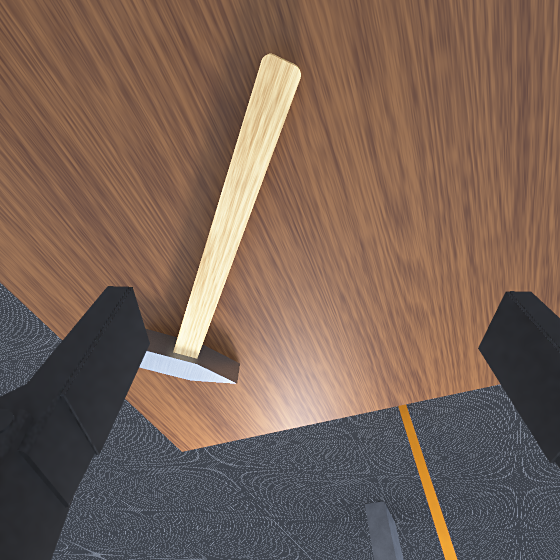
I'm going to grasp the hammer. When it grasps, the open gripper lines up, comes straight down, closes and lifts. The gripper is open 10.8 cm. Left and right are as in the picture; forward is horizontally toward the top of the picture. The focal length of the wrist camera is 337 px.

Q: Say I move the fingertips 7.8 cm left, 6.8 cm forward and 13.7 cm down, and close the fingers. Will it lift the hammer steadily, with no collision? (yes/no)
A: no
